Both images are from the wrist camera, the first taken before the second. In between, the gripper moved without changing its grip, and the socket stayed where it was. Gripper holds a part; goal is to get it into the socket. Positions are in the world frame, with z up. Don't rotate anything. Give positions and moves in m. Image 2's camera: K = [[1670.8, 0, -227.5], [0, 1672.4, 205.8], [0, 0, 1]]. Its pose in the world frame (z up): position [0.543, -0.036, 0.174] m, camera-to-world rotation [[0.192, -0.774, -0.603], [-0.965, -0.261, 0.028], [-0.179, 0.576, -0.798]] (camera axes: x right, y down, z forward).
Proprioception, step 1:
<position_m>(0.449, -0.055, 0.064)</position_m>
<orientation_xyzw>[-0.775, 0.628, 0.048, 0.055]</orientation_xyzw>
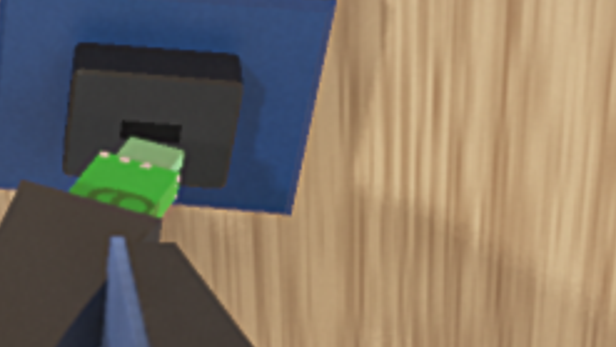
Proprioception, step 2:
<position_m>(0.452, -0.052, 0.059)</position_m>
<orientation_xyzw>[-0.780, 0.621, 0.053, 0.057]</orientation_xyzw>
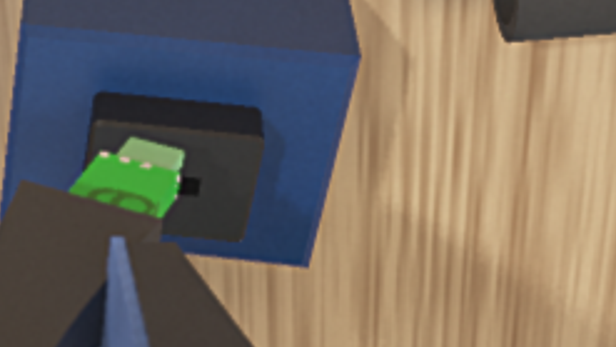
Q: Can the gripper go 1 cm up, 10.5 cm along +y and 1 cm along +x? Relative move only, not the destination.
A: (0.010, 0.105, 0.010)
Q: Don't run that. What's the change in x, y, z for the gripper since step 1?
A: (0.003, 0.003, -0.005)
